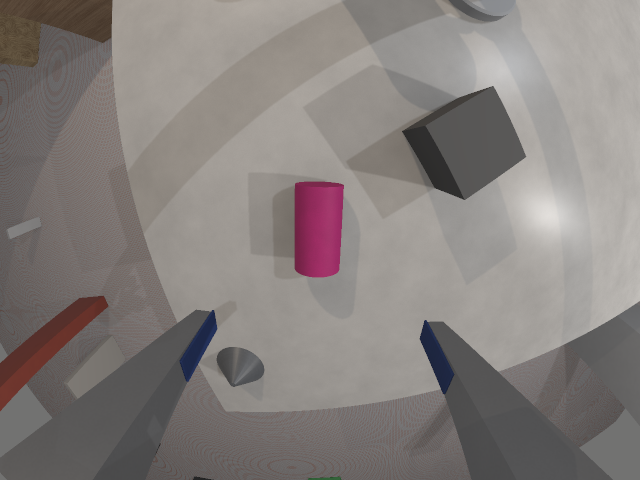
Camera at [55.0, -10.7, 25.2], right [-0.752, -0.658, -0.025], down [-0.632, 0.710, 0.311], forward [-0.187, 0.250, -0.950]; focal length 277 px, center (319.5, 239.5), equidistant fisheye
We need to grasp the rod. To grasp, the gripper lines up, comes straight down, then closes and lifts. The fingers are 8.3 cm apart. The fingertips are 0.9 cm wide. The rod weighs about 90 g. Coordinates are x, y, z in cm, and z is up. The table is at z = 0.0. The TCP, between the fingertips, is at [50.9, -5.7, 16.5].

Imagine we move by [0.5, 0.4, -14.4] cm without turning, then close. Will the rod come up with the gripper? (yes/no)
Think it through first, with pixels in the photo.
Open fingertips: [268, 225] and [363, 229]
Their height above the table: 2.1 cm
Way in: clear.
The fingers overlap it by 2.0 cm from their tips.
Width at the pads: 4.0 cm
Once gripped, the pads press on it about 5° from head-on.
Weight: about 90 g
Center of mass: [318, 227], 0.1 cm horizontally from the middle of where it's gripped
The pads can hold that.
Answer: yes
